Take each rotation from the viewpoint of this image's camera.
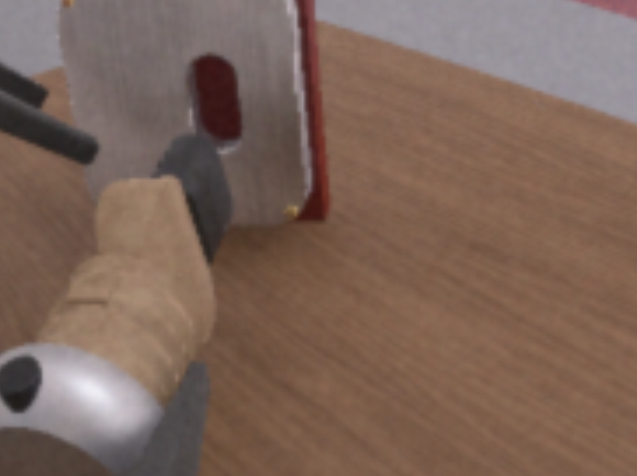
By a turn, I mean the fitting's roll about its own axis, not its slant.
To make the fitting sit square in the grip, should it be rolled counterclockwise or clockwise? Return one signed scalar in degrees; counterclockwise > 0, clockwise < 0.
-5
